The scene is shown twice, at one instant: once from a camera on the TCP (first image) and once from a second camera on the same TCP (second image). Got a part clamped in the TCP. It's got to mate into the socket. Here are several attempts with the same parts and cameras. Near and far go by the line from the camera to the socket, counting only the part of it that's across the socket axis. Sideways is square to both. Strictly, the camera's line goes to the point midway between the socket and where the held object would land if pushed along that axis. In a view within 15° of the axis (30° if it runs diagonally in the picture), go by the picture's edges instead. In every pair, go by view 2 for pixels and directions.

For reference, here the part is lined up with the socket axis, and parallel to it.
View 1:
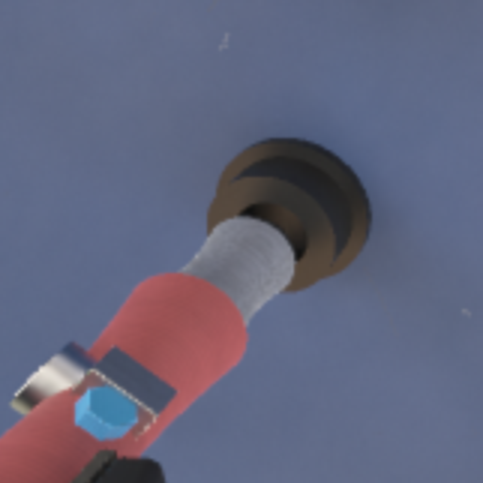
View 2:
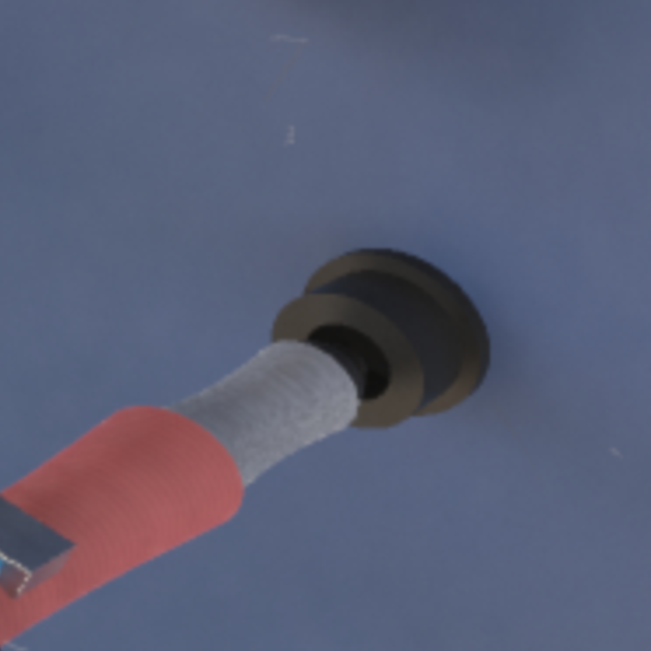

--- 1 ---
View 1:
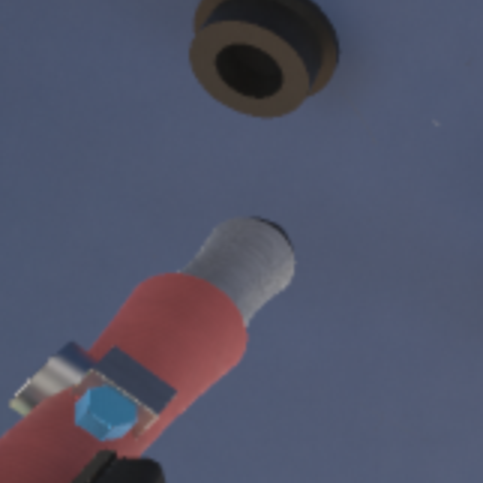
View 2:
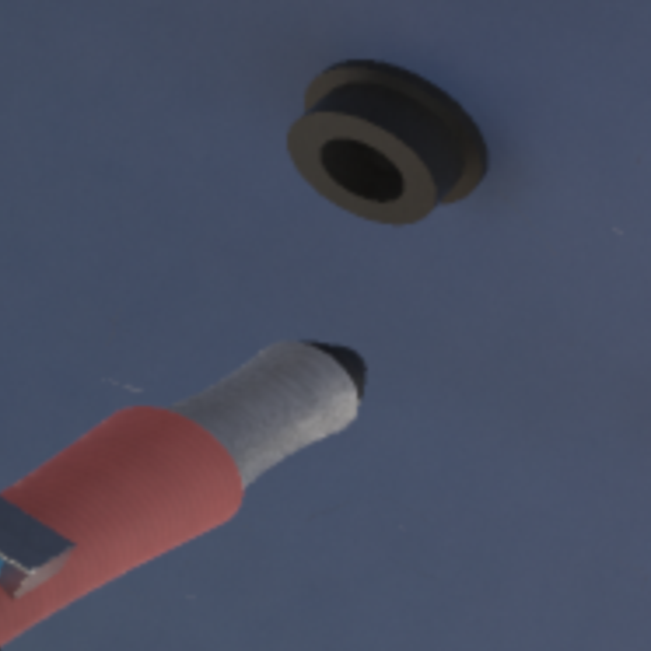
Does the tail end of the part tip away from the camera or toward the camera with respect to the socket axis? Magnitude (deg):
toward, 12 deg
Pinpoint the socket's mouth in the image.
(362, 170)

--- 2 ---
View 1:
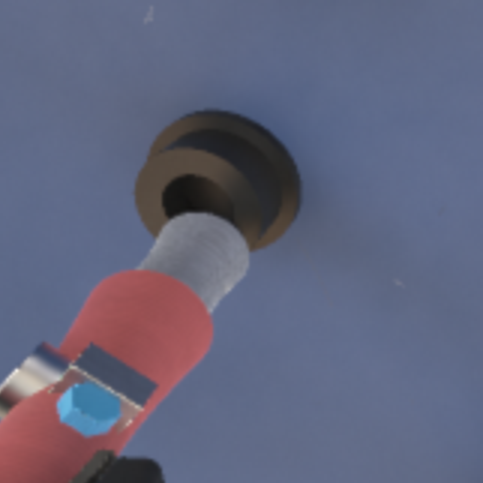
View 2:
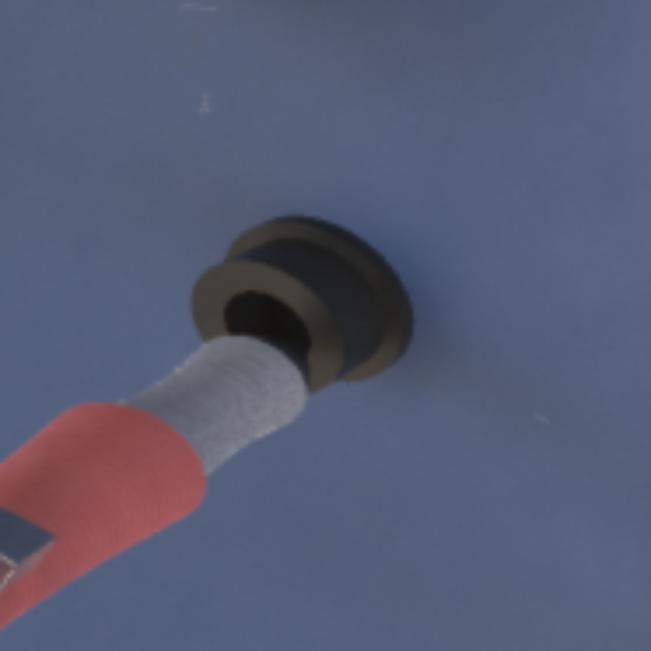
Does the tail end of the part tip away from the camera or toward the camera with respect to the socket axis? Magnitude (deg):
toward, 6 deg
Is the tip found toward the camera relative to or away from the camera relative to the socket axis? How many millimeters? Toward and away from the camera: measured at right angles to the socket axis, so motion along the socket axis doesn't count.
toward, 2 mm
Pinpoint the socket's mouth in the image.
(267, 330)

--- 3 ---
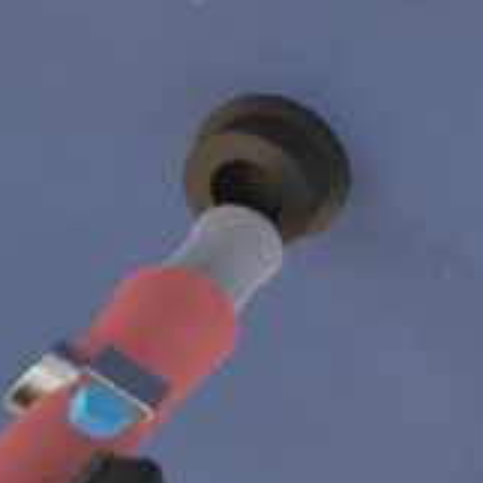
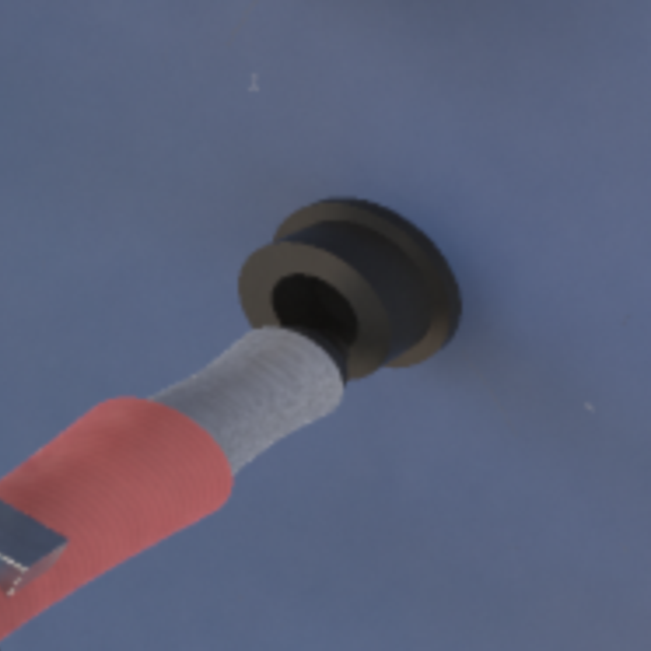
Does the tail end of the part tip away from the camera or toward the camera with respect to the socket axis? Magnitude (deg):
toward, 2 deg
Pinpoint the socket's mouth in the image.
(314, 313)

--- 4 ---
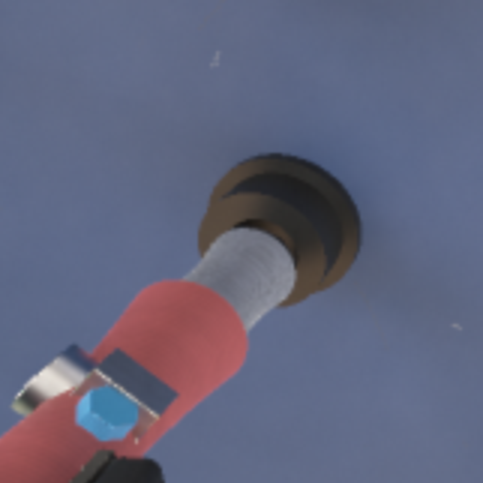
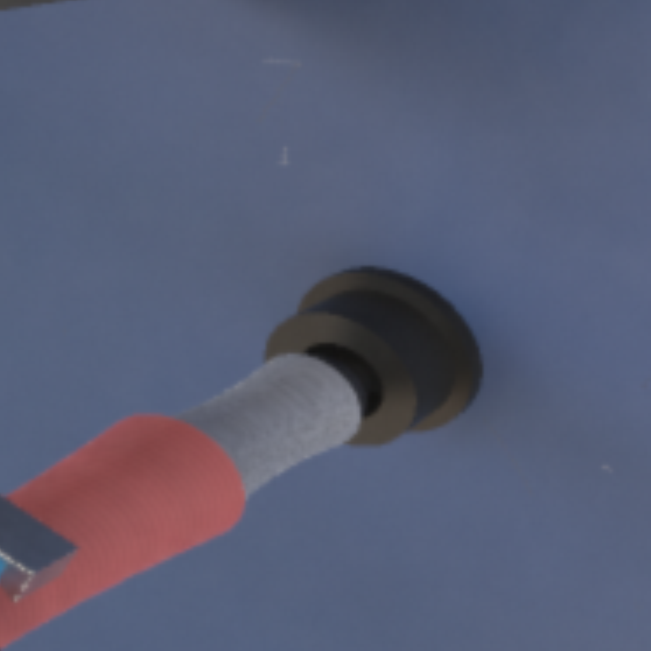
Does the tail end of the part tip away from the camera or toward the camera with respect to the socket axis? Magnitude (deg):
toward, 1 deg
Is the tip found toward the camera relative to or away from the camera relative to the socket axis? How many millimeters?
toward, 2 mm
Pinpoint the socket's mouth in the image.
(340, 381)

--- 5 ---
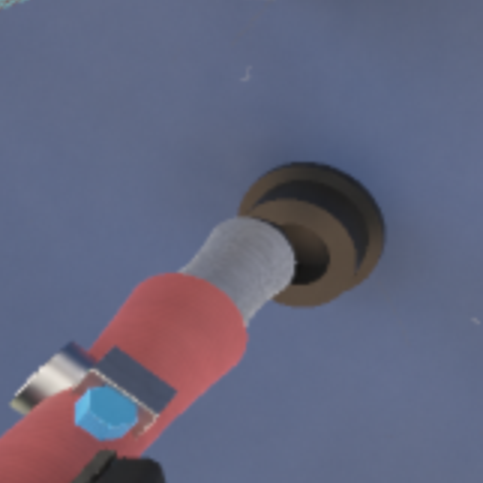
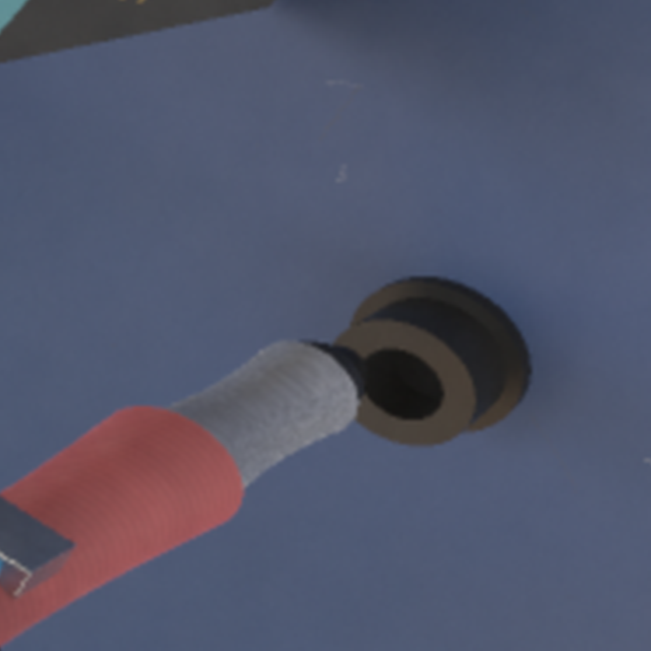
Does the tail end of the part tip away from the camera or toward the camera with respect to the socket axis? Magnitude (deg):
away, 3 deg
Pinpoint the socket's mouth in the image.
(401, 384)
